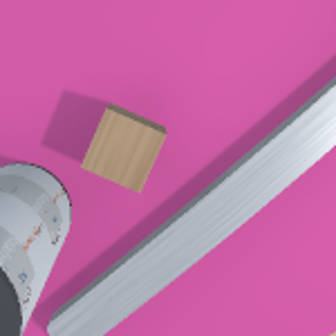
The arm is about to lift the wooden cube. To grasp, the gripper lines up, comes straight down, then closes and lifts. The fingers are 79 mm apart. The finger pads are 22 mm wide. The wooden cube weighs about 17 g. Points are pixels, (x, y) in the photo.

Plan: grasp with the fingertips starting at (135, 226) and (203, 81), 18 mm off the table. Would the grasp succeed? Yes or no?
No
